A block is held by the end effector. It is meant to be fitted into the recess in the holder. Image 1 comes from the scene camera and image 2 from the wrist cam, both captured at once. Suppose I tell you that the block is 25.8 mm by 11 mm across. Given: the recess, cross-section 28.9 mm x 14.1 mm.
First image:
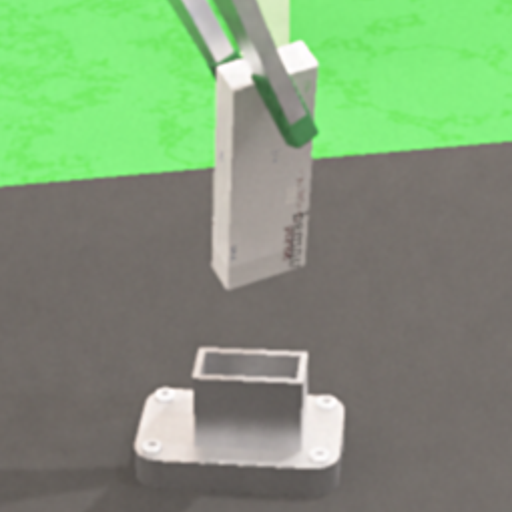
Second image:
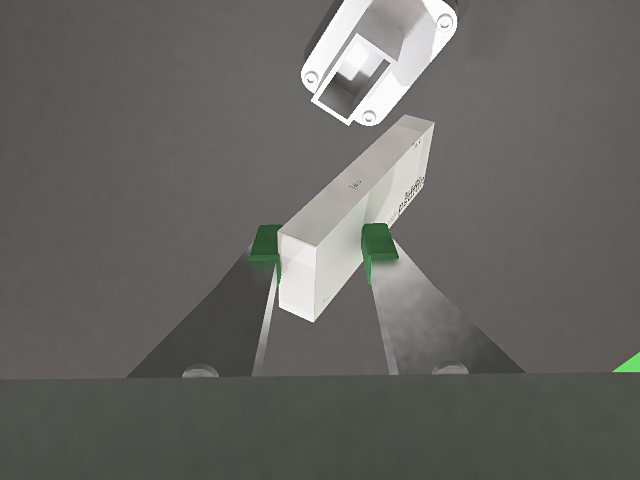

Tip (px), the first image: (258,266)
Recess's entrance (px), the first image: (250,365)
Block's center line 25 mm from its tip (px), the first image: (261,208)
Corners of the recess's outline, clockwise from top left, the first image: (204,351), (301,355), (297,379), (199,374)
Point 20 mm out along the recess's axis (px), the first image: (250,306)
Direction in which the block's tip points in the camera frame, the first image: [0.06, 0.64, 0.77]
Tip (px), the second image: (414,151)
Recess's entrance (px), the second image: (352,82)
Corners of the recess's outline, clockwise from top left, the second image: (358,40), (390,63), (347,120), (317,100)
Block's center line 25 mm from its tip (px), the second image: (385,182)
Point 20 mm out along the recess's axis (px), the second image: (342,109)
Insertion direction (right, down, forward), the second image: [0.22, -0.68, 0.70]
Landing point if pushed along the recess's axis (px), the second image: (418,126)
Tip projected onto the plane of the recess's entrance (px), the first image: (258,315)
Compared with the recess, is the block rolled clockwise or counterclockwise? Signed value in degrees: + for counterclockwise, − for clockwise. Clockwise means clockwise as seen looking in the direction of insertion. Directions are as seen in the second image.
+31.0
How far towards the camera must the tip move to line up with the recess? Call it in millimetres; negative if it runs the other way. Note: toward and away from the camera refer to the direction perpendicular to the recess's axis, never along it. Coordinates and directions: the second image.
+11.2
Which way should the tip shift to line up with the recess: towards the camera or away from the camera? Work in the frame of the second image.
Towards
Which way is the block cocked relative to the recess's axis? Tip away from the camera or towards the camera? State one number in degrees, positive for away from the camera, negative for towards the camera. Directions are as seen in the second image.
+3.8
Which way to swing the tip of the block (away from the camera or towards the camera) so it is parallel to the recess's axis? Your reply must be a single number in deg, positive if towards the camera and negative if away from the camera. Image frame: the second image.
+3.8
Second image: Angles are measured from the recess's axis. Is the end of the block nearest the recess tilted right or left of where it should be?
right
